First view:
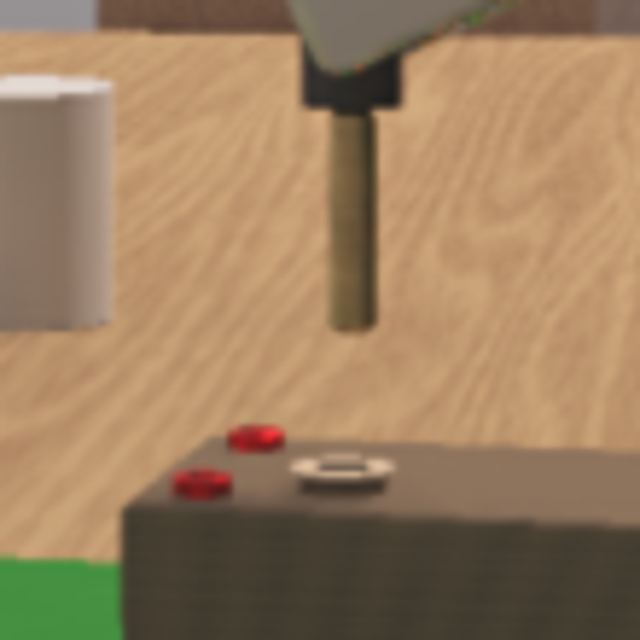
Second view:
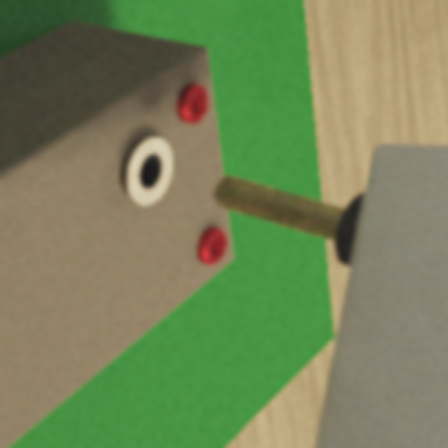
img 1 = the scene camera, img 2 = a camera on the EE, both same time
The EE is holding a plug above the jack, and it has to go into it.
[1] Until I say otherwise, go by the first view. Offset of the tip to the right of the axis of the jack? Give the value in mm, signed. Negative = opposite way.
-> 1
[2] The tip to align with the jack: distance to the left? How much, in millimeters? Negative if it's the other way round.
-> 1
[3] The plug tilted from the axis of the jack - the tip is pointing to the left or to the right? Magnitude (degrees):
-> 0°
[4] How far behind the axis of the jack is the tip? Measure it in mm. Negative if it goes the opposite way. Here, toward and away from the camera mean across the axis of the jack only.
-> -1
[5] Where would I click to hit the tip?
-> x=352, y=331
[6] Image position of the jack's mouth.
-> x=342, y=467
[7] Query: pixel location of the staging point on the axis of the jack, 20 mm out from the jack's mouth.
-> x=341, y=219
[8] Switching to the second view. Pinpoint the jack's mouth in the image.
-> x=150, y=171
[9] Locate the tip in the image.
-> x=220, y=189
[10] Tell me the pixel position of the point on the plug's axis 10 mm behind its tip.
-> x=293, y=211
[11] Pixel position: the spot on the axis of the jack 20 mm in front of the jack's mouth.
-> x=290, y=204
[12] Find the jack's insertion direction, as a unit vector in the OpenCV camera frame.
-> [-0.90, -0.19, 0.40]
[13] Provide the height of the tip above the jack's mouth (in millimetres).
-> 11
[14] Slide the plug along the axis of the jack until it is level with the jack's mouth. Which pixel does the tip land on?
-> x=145, y=171
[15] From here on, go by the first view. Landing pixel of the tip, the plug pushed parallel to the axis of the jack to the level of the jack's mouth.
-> x=353, y=468
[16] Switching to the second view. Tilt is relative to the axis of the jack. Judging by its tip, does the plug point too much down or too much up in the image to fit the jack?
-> up
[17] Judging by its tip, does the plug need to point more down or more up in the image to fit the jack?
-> down
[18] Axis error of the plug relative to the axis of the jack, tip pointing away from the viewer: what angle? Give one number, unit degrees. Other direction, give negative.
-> -2
